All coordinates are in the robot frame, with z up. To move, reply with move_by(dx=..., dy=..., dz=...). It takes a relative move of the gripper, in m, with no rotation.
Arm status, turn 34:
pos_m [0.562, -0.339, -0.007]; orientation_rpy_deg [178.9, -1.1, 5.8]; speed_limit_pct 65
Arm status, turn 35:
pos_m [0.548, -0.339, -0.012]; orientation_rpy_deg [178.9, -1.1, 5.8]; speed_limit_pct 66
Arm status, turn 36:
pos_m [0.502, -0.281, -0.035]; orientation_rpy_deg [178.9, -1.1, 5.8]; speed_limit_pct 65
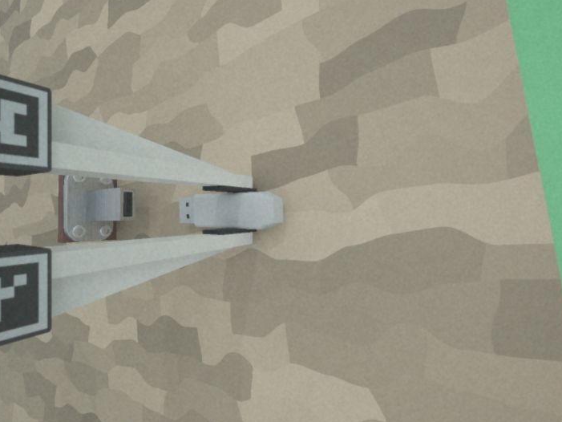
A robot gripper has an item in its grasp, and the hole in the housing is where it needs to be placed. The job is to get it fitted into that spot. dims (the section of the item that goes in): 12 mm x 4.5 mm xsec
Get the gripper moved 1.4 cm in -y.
move_by(dx=0.000, dy=-0.014, dz=0.000)
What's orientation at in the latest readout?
[178.9, -1.1, 5.8]
